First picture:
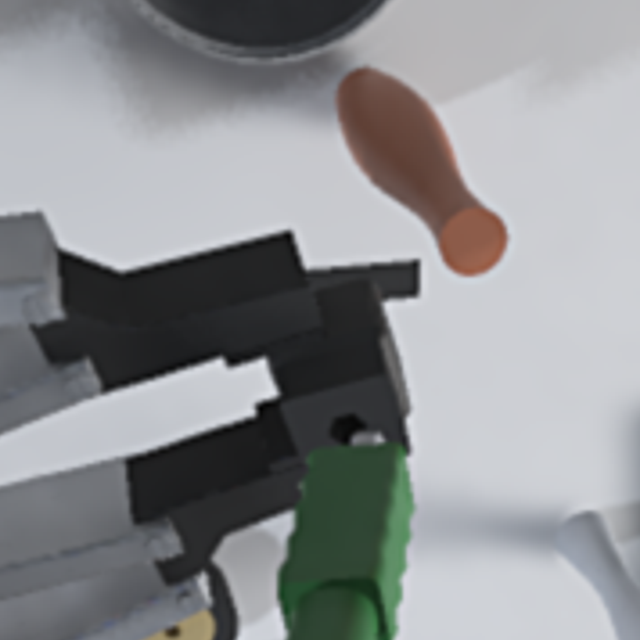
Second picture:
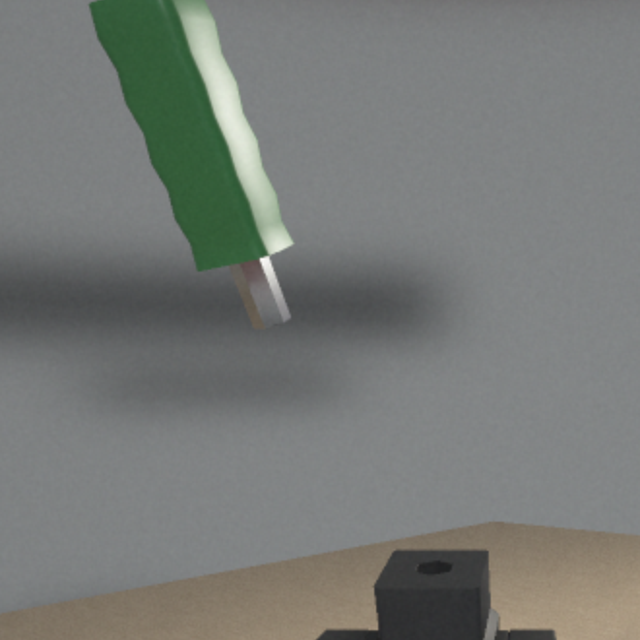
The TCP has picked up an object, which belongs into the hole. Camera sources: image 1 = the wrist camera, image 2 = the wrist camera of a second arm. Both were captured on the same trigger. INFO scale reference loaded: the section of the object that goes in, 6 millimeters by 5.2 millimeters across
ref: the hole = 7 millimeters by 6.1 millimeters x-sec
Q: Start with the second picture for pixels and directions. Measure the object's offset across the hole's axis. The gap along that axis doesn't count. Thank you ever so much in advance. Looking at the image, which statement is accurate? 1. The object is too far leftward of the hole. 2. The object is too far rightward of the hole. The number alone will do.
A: 1
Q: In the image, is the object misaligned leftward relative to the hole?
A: Yes
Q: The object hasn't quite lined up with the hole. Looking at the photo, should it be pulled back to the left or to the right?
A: It should be pulled back to the right.
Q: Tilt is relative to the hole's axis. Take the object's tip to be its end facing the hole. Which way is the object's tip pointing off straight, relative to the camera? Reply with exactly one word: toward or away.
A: away
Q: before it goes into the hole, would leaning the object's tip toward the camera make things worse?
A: no
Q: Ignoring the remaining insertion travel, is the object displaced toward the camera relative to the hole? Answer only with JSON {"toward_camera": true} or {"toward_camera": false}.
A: {"toward_camera": false}
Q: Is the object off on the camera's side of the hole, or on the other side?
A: the other side
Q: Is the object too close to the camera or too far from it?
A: Too far
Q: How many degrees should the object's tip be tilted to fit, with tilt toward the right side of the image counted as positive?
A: -13°
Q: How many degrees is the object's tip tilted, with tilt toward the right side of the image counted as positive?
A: 13°
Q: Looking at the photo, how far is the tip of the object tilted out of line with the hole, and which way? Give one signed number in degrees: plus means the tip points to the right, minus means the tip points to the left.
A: 13°
